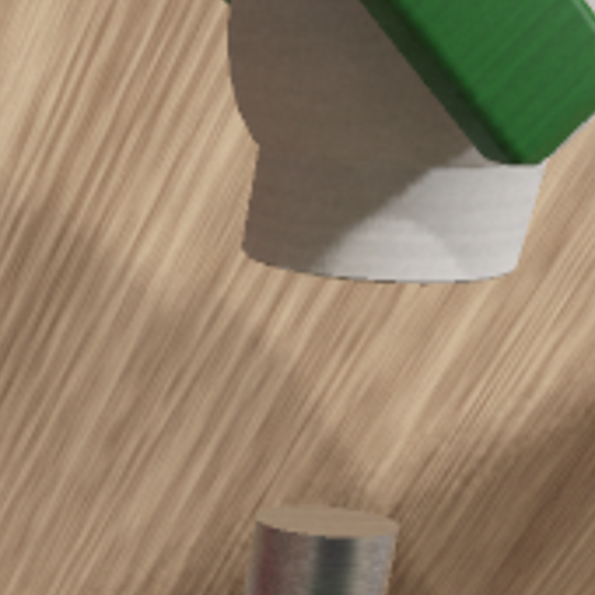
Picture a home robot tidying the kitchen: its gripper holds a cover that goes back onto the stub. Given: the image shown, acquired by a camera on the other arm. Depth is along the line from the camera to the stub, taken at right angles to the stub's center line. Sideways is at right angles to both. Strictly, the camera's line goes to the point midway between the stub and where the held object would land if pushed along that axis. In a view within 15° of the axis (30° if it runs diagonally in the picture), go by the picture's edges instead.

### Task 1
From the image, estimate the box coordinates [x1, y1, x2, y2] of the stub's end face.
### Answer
[254, 505, 399, 537]
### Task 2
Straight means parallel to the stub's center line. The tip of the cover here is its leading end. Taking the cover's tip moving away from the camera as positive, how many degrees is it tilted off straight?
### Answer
8°
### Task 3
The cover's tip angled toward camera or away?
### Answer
away
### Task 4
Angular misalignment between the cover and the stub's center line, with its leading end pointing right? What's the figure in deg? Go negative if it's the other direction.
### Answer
-3
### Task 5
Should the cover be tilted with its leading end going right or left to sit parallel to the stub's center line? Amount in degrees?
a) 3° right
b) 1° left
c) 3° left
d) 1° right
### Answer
a
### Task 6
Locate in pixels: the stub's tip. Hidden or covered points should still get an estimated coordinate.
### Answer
[325, 520]
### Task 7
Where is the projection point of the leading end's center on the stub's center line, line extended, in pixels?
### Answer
[370, 258]
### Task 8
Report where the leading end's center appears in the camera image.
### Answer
[374, 257]
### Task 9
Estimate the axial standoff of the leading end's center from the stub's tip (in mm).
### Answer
25.1 mm
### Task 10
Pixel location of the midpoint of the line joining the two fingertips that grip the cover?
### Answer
[452, 104]
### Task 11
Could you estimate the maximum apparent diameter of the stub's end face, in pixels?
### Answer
145 px
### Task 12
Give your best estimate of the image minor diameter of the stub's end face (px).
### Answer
30 px
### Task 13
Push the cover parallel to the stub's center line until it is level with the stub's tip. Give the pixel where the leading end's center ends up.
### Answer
[330, 512]
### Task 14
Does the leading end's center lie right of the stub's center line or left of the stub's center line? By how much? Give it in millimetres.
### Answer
right, 0.3 mm
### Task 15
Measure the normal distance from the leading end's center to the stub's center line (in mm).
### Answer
4.0 mm
